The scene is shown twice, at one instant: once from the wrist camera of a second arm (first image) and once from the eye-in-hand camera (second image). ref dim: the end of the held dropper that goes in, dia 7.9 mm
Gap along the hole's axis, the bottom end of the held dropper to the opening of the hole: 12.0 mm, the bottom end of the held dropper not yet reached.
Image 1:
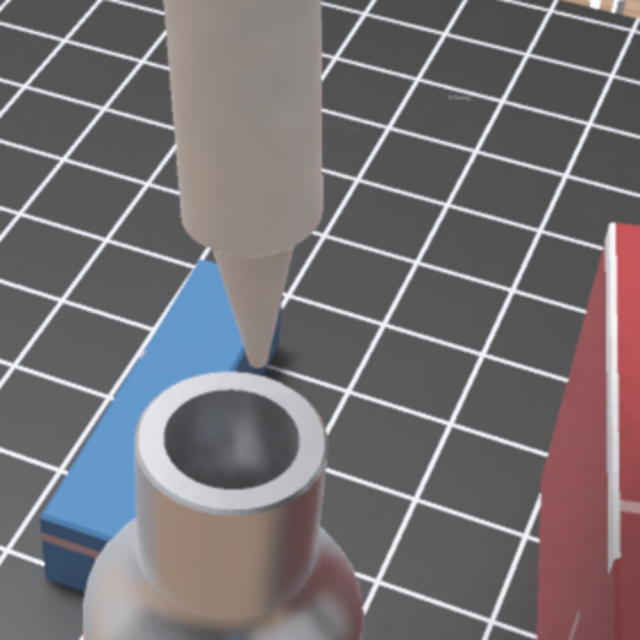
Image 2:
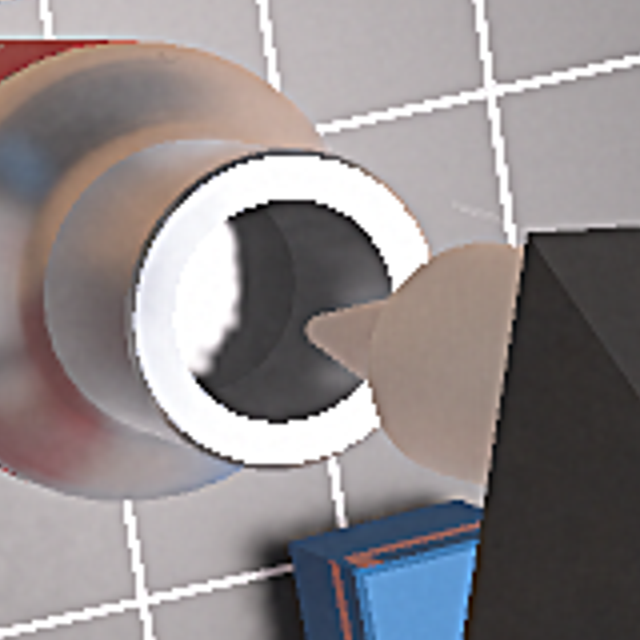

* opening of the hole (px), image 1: (231, 438)
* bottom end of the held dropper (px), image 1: (258, 362)
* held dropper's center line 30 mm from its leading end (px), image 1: (245, 72)
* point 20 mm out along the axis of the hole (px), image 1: (238, 284)
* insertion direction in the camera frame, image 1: [-0.01, 0.66, 0.75]
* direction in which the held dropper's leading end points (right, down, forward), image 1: [0.07, 0.70, 0.71]
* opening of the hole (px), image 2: (285, 311)
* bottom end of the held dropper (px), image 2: (319, 329)
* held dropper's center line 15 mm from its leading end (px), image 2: (459, 357)
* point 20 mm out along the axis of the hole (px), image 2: (425, 345)
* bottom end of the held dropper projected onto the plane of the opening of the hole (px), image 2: (242, 310)
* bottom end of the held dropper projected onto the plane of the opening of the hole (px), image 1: (252, 450)
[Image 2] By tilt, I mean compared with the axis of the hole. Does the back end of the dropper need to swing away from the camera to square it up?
No
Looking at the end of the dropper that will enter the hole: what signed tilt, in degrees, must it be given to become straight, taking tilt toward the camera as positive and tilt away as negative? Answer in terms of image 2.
-5°
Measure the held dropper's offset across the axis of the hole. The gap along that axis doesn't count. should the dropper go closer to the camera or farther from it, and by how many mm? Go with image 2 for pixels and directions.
farther from the camera, 2.5 mm
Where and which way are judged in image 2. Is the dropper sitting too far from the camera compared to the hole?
No
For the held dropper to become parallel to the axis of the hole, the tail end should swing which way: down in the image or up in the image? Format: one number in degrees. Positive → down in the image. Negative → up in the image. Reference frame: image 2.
+1
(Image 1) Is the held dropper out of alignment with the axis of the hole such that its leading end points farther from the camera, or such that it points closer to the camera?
closer
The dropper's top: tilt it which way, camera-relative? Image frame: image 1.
Toward the camera.
